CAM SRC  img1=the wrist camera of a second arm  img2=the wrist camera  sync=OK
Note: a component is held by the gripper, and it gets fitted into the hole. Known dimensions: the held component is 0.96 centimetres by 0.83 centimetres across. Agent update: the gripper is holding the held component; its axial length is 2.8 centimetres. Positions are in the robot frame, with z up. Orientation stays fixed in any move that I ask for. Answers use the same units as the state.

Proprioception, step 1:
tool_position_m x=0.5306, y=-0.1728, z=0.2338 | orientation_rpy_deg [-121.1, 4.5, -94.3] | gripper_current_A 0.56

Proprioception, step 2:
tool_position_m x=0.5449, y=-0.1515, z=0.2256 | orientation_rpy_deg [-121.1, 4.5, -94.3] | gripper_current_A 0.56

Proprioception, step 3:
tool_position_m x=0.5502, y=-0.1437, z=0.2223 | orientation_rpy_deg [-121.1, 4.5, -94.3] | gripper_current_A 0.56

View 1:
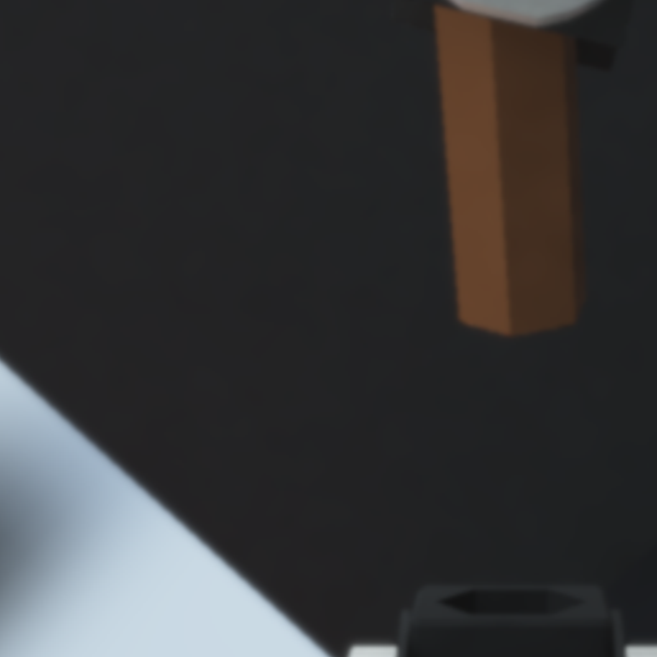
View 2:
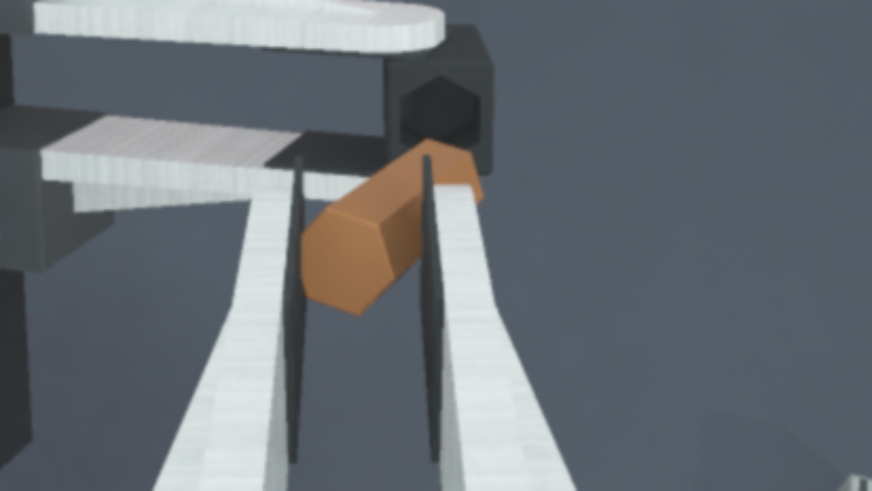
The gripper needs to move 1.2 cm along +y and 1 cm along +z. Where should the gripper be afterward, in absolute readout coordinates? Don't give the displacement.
x=0.5502, y=-0.1317, z=0.2323
